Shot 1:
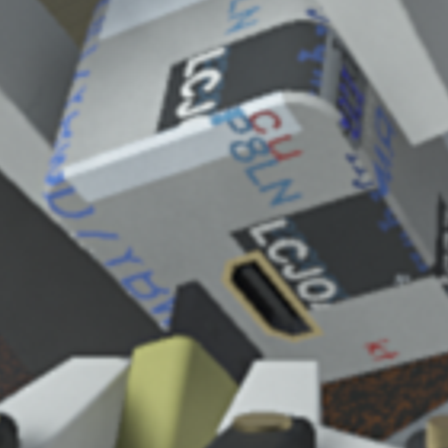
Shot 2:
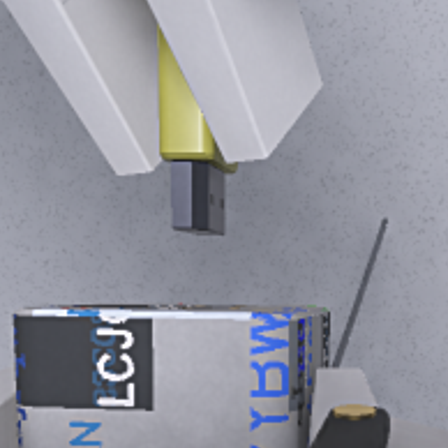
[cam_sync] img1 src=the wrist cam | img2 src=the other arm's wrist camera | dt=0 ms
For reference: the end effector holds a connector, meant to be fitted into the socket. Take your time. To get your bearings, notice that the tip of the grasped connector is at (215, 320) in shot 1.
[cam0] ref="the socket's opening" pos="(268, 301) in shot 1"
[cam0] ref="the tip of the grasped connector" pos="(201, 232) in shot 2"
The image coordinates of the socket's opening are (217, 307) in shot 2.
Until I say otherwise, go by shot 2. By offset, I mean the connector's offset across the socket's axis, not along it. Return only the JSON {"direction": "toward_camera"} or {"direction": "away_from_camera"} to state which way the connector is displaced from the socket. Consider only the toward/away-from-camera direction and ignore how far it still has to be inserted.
{"direction": "toward_camera"}
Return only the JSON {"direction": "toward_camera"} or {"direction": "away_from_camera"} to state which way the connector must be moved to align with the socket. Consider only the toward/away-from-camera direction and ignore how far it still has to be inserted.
{"direction": "away_from_camera"}
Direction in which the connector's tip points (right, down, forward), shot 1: [0.04, -0.83, 0.55]
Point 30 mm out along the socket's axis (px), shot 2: (216, 101)
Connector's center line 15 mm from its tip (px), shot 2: (200, 121)
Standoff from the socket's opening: 10.5 mm
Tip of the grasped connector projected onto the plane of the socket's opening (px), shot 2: (202, 308)
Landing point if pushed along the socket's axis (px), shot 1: (227, 251)
